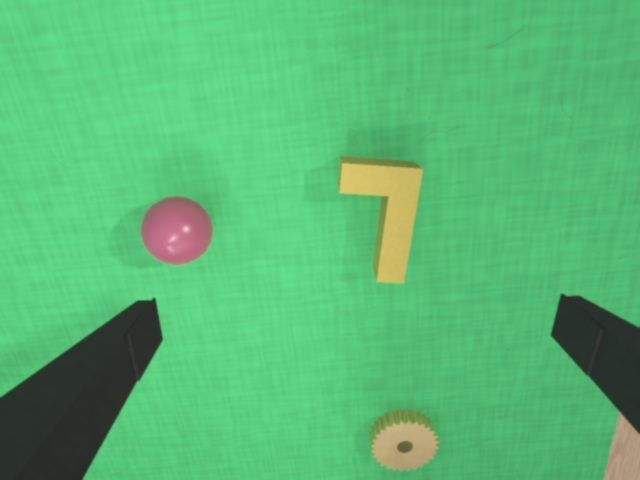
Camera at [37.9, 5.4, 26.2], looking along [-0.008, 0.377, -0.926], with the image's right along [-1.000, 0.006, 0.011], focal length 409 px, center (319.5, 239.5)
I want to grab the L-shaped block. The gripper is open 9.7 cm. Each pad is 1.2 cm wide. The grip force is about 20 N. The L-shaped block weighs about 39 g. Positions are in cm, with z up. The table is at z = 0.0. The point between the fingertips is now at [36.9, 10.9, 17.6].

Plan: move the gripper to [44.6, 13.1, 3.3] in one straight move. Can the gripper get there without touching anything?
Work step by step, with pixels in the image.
Path of the gripper's tip: [358, 316] to [203, 215]
Height above the table: 17.6 cm to 3.3 cm
Nothing is in the way.
Answer: Yes

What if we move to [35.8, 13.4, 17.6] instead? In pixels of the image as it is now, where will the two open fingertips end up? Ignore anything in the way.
[215, 399] and [576, 394]

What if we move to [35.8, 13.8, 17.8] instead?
[215, 413] and [576, 409]

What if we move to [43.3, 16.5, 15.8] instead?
[11, 432] and [300, 428]

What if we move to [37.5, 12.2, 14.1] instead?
[185, 295] and [474, 292]
